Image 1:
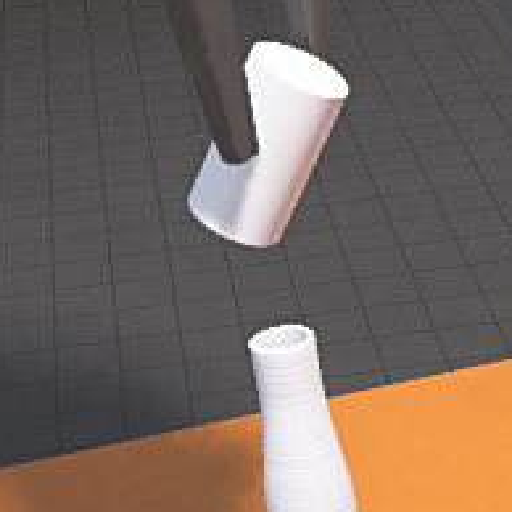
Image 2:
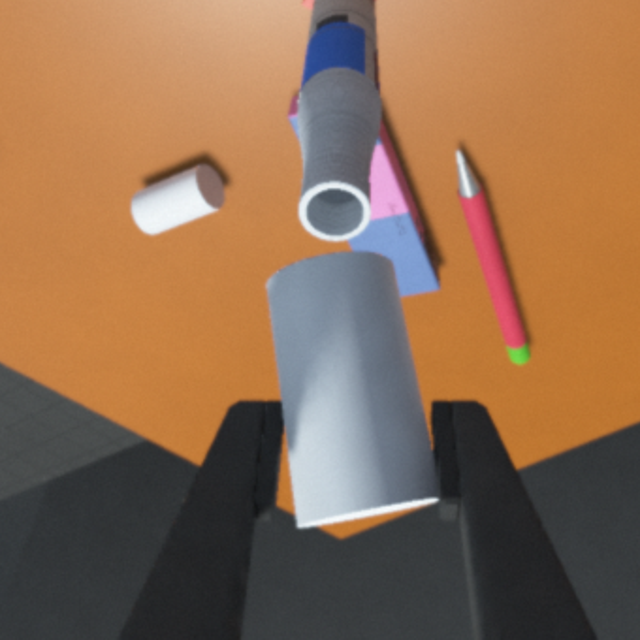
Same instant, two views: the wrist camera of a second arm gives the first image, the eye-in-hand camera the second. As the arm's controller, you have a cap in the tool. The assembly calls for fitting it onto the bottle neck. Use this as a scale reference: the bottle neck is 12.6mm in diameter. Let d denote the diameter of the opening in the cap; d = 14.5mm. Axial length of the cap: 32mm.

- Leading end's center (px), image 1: [234, 219]
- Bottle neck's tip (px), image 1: [281, 338]
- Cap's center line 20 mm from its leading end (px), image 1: [275, 127]
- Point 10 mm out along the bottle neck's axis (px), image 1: [273, 290]
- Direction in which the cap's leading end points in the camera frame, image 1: [-0.42, 0.77, 0.49]
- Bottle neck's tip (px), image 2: [335, 212]
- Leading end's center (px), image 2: [330, 275]
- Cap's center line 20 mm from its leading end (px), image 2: [354, 416]
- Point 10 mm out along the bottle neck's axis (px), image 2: [333, 247]
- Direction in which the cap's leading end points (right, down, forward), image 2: [-0.17, -0.89, 0.42]
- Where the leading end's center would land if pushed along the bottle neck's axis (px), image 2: [334, 184]
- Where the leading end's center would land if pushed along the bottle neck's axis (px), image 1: [255, 336]
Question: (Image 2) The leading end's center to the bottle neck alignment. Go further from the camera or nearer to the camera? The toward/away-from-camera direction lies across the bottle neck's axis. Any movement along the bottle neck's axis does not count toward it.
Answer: Further
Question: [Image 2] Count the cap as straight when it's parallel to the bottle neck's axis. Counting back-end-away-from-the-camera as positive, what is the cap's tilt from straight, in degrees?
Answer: 30.7 degrees
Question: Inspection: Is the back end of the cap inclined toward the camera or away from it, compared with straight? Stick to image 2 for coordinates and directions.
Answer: The back end is inclined 30.7° away from the camera.
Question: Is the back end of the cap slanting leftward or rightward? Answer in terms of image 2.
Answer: It slants rightward.
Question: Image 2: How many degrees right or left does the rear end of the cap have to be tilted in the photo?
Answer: 11.7° left.
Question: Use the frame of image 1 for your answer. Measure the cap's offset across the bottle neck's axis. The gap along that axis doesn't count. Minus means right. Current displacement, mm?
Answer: 5 mm
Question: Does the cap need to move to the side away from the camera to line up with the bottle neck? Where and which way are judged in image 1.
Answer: No
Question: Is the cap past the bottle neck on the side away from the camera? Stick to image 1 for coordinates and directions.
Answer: Yes
